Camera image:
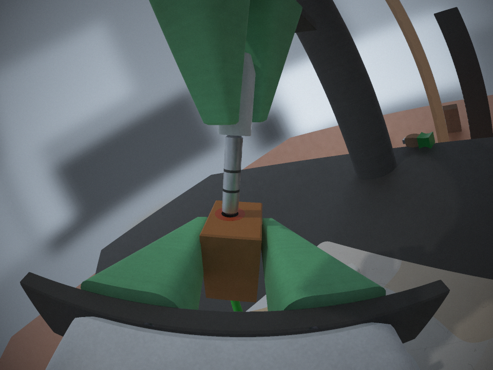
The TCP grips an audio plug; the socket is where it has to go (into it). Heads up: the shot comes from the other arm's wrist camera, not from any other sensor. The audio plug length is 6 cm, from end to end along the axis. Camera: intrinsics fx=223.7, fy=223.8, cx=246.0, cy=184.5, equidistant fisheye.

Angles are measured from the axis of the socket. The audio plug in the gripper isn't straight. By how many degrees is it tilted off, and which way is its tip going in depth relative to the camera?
5°, tip toward the camera
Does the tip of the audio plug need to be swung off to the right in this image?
Yes.
